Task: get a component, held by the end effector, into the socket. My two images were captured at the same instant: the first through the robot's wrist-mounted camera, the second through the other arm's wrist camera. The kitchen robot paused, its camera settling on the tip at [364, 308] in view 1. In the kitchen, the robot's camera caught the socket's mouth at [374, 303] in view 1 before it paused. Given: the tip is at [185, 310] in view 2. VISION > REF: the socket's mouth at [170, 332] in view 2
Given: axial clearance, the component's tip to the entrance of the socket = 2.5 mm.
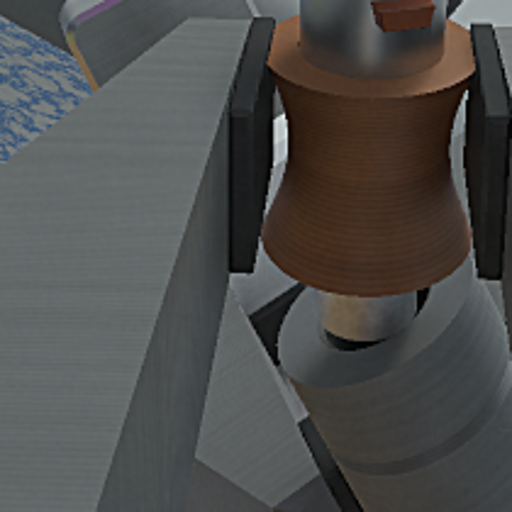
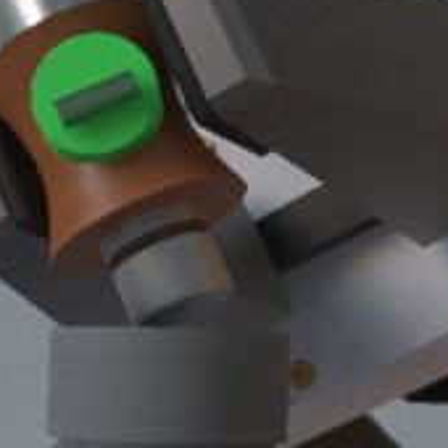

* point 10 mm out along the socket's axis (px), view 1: [335, 230]
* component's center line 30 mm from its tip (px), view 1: [372, 49]
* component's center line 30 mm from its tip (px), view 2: [76, 57]
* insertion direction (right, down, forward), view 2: [-0.03, 1.00, -0.05]
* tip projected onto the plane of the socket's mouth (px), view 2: [184, 334]
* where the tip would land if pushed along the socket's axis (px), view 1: [374, 326]

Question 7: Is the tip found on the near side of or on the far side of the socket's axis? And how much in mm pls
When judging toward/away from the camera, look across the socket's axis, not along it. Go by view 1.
near side, 3.8 mm

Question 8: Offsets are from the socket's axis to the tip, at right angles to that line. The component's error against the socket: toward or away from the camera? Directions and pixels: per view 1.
Toward

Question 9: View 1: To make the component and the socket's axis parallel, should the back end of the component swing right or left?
left

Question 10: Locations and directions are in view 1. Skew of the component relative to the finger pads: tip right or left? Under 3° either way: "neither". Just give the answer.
neither
